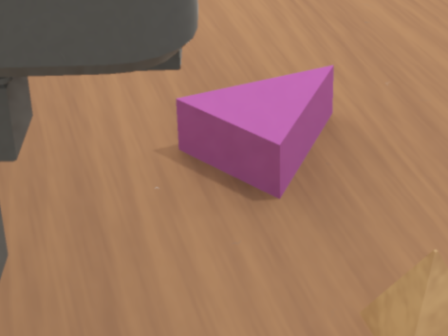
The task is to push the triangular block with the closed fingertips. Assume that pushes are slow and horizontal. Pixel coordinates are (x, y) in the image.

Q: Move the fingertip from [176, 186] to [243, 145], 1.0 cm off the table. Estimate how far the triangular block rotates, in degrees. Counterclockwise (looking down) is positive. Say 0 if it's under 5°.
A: 0
